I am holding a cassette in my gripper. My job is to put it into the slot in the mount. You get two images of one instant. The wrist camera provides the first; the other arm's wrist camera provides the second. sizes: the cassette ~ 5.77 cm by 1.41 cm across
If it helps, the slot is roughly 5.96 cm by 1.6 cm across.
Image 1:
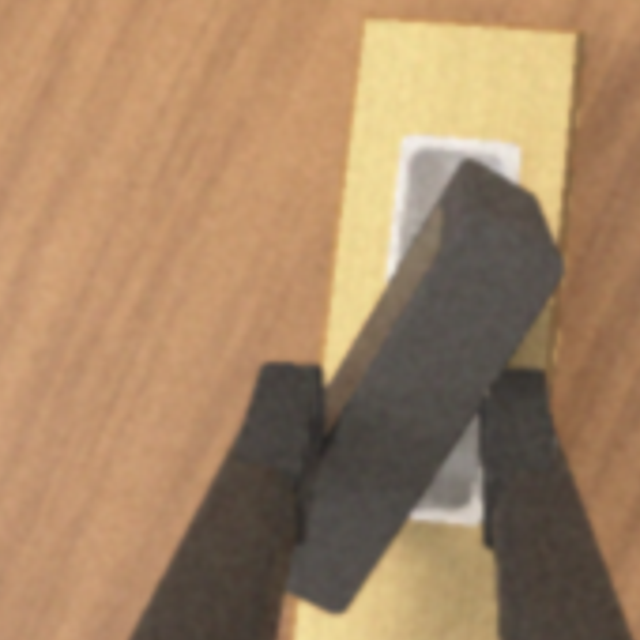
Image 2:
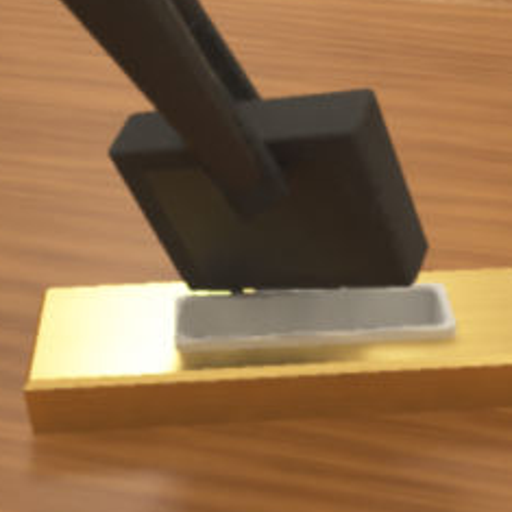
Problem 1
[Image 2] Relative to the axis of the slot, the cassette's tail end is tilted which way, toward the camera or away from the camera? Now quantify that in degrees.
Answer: 10 degrees toward
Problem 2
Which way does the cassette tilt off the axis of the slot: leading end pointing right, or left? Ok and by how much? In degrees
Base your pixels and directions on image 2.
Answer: 19 degrees right
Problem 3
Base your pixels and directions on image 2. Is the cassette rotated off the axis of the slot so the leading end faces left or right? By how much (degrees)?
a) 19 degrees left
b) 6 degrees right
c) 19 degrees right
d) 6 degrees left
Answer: c
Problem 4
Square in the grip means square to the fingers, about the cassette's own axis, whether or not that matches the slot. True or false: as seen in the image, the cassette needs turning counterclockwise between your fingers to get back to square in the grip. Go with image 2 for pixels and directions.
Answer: True
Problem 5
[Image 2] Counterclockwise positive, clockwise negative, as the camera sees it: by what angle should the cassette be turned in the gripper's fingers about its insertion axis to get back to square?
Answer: 29°
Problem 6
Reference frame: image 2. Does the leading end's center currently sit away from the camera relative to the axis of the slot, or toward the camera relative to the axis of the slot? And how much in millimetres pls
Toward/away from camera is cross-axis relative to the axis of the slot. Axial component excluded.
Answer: 3.6 mm away
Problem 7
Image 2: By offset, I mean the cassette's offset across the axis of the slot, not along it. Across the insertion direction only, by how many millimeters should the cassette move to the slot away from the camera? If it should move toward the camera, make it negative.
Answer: -3.6 mm
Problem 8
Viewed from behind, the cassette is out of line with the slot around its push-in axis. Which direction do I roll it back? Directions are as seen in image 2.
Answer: Counterclockwise
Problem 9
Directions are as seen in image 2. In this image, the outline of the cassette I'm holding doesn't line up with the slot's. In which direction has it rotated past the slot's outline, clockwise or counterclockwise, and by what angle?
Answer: Clockwise, 25°.
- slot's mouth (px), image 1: (441, 327)
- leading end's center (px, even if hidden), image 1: (410, 331)
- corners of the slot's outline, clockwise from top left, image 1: (413, 146), (507, 154), (469, 512), (373, 501)
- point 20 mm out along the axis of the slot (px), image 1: (425, 319)
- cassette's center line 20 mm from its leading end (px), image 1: (406, 374)
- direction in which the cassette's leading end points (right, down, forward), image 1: [0.00, -0.22, 0.98]
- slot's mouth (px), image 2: (313, 310)
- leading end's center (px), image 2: (304, 269)
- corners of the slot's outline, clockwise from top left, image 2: (182, 298), (436, 286), (447, 323), (181, 336)
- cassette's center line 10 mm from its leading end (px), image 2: (289, 236)
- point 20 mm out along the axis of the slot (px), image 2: (312, 232)
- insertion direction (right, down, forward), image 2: [-0.01, 0.76, 0.65]
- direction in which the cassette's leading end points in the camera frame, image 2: [0.31, 0.60, 0.74]
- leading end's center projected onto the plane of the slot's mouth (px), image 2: (305, 302)
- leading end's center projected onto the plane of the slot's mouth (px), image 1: (417, 334)
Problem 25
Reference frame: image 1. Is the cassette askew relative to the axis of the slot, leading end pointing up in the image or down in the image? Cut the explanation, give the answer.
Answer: up
